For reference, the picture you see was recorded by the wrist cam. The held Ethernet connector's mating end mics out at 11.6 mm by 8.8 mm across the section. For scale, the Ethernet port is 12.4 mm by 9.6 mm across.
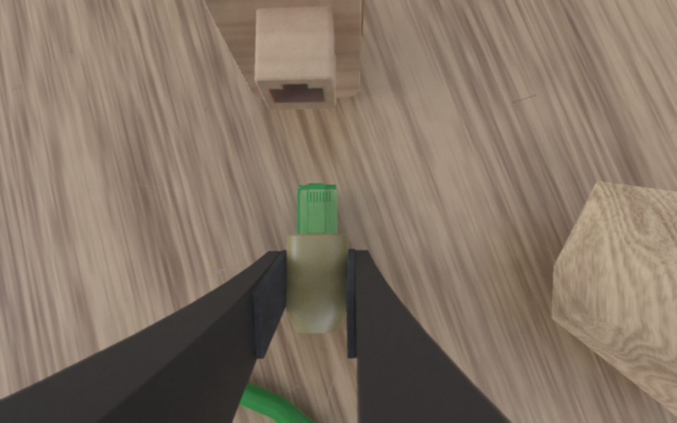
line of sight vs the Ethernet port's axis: 65°

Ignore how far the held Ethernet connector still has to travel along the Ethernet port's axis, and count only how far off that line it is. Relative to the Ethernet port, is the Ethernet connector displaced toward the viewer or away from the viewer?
Away from the viewer
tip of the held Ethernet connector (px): [317, 187]
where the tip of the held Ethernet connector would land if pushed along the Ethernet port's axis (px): [317, 141]

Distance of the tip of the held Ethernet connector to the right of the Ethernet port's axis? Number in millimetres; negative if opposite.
5
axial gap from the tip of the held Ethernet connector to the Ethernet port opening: 15 mm
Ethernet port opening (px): [297, 95]
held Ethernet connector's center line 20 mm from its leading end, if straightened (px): [317, 252]
